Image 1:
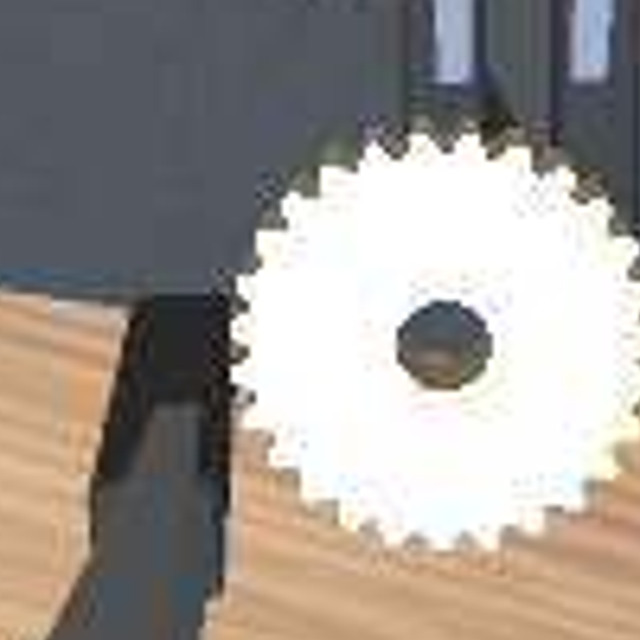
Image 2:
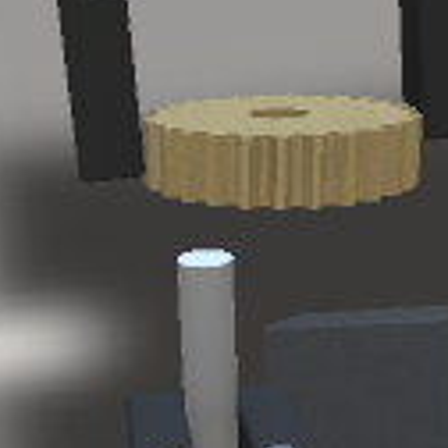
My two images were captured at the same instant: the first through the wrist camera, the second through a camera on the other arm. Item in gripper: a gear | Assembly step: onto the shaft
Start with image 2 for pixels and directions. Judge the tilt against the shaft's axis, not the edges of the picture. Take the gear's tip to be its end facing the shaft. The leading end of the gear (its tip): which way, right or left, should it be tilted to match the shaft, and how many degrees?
Right, 2°

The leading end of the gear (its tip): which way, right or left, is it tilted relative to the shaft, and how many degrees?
Left, 2°

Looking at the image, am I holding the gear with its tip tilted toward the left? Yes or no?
Yes

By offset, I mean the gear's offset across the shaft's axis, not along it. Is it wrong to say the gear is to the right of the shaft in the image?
No

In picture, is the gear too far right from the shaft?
Yes

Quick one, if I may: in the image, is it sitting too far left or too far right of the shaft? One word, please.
right

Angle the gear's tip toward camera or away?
away

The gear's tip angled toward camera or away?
toward

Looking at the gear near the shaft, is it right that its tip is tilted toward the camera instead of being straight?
Yes
